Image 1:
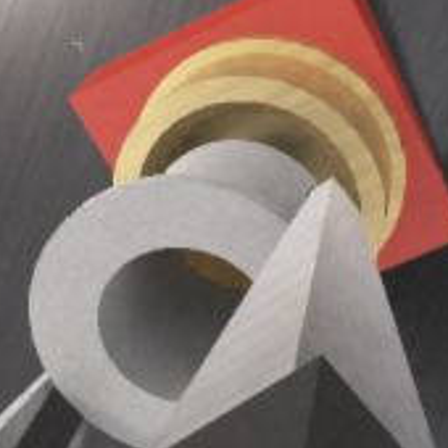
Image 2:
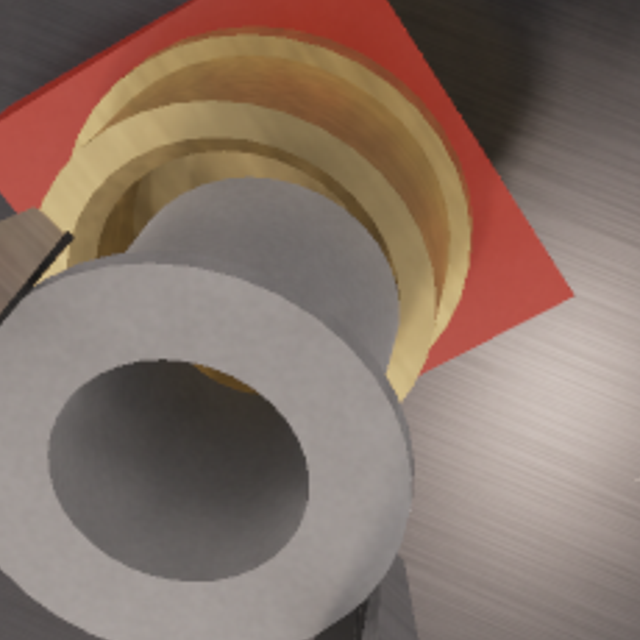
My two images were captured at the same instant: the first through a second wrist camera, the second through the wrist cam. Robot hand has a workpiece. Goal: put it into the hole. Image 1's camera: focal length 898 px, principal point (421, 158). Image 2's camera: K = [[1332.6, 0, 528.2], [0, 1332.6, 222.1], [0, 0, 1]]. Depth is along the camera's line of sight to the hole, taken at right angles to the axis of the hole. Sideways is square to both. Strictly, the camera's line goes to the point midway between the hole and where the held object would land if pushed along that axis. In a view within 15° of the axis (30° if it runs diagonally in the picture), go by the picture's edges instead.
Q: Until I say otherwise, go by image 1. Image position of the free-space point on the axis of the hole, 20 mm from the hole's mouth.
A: (211, 275)
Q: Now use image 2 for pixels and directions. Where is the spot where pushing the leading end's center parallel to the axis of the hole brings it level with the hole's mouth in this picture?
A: (263, 304)
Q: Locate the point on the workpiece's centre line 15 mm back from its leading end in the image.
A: (221, 388)
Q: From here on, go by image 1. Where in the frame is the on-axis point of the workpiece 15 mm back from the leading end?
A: (214, 276)
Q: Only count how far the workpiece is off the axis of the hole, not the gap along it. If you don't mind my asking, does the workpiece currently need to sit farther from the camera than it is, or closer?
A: closer
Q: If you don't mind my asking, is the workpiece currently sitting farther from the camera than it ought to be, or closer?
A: farther
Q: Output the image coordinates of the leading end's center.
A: (241, 227)
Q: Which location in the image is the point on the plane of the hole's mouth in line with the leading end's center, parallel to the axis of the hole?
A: (241, 227)
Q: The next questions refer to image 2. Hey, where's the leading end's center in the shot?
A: (262, 305)
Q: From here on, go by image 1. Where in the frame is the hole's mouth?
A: (248, 209)
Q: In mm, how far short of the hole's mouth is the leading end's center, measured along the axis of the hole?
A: 0.2 mm
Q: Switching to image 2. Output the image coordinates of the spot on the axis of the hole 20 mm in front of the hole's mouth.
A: (170, 409)
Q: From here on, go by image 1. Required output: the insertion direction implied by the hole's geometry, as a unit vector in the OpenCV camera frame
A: [0.03, -0.32, 0.95]
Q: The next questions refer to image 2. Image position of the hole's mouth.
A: (233, 295)
